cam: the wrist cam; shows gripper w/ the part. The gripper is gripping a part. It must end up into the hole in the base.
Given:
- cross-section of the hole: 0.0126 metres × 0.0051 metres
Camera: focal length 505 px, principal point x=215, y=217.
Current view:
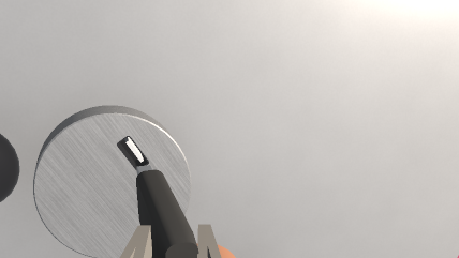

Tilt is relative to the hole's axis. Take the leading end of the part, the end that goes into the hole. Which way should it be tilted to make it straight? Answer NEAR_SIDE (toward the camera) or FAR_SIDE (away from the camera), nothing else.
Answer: FAR_SIDE
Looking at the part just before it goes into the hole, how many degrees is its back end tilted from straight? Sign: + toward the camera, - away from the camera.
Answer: -4°
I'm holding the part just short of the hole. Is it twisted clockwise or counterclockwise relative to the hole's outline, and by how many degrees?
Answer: Clockwise, 31 degrees.
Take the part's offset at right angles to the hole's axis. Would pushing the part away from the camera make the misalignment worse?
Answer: Yes
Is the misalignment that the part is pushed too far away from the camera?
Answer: Yes
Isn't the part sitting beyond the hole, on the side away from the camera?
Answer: Yes
